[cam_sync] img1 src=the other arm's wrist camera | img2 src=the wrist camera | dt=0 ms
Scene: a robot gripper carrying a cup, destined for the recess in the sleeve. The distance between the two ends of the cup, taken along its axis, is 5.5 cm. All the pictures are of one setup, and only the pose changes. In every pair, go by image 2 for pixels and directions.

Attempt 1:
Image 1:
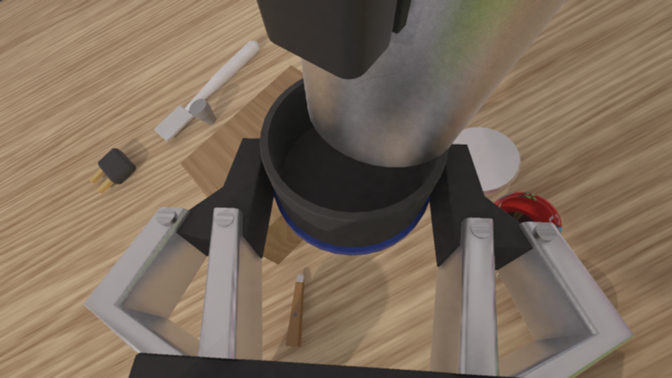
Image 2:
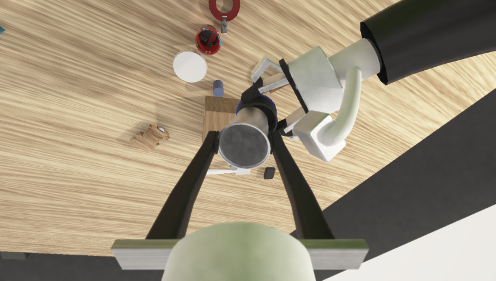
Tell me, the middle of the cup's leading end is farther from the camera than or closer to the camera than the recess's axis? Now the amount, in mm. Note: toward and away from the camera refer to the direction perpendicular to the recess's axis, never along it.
5.1 mm closer

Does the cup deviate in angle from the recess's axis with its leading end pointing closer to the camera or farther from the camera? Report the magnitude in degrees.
1° farther
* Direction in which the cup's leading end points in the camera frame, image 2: [0.17, -0.53, 0.83]

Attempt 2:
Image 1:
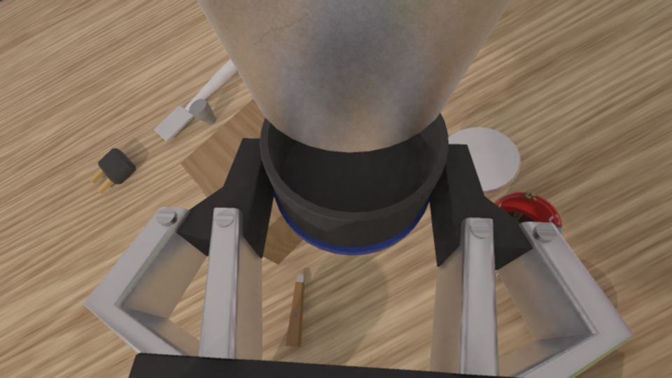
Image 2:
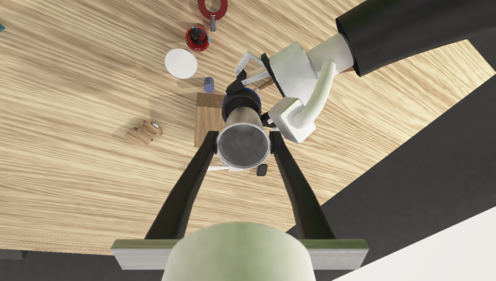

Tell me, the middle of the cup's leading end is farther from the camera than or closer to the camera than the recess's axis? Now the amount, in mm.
1.3 mm closer

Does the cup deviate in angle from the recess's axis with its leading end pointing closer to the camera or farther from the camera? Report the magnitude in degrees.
0°
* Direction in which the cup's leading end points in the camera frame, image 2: [-0.01, -0.53, 0.85]

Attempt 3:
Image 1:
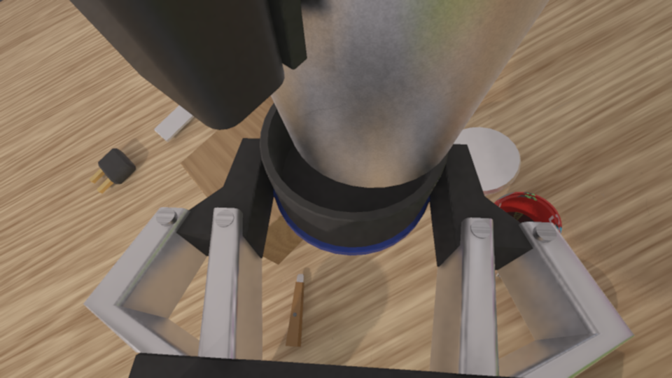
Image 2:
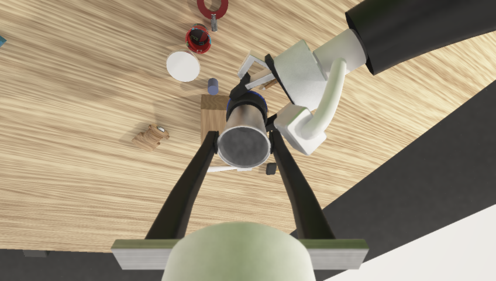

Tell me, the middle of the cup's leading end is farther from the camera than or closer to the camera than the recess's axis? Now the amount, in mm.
5.2 mm closer

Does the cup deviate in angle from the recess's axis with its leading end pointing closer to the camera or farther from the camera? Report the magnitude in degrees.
4° closer
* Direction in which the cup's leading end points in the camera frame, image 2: [0.05, -0.60, 0.80]
